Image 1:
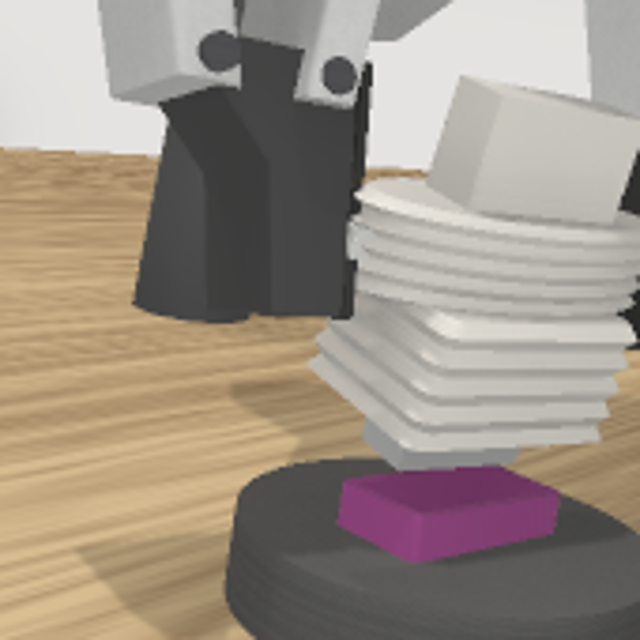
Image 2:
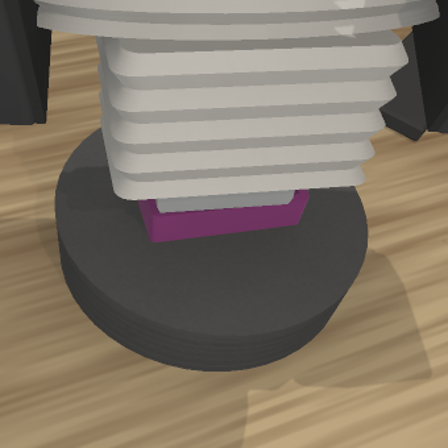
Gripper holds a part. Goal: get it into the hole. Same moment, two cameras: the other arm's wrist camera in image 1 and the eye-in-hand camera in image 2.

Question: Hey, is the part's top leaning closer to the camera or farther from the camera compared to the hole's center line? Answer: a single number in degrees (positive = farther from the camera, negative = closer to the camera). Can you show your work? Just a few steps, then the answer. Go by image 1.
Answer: If it were straight, the part would be seen about 74° from end-on
It's seen about 67° from end-on
Its top leans 74 - 67 = 7° closer to the camera, so its bottom points farther from the camera
=> -7

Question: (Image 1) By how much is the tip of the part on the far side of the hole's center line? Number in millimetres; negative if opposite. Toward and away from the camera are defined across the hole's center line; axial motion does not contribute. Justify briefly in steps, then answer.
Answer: Image 1: bottom at [439, 452], hole at [455, 486]
Image 2: bottom at [218, 193], hole at [221, 177]
Let g be the gap along the axis, d the offset away from image 1's camera, and s the offset to the right in image 1
s ≈ -2.9 mm
In image 1 it looks 4.3 mm out along the axis: 0.95 g + 0.3 d = 4.3
In image 2 it looks -2.6 mm out along the axis: 0.77 g - 0.58 d + 0.24 s = -2.6
Solving: g = 2.5 mm, d = 6.5 mm
=> 6.5

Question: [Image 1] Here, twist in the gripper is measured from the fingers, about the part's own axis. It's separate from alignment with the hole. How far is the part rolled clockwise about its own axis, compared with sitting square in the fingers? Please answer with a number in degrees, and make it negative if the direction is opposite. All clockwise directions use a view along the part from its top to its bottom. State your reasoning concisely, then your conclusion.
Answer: Across its bottom, its midline runs from [421, 438] to [457, 467]
Square in the fingers, that would run from [425, 438] to [454, 467]
So it's rolled about 8° counterclockwise
=> -8

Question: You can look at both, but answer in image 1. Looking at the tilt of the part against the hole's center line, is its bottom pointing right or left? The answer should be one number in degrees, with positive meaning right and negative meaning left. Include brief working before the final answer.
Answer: Bottom at [439, 452]
50 mm back along its center line: [552, 112]
If it were straight, that would be at [497, 95]
The difference has a component of 56.4 px right
At about 7.59 px/mm, that's 56.4 / 7.59 = 7.4 mm
Its top leans asin(7.4 / 50) = 9° that way, so its bottom points left
=> -9

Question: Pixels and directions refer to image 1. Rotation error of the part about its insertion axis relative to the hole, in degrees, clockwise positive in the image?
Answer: +5
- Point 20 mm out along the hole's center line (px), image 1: [478, 343]
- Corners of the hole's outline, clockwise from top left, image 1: [357, 482], [485, 463], [547, 490], [420, 513]
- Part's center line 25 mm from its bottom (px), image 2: [242, 15]
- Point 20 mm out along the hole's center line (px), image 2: [248, 61]
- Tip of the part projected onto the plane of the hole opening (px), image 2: [216, 205]
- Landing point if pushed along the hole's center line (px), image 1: [436, 469]

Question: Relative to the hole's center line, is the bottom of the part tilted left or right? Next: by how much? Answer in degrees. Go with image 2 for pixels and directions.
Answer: Right, 5 degrees

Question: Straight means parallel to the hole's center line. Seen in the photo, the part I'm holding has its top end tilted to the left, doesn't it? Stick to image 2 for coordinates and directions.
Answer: Yes
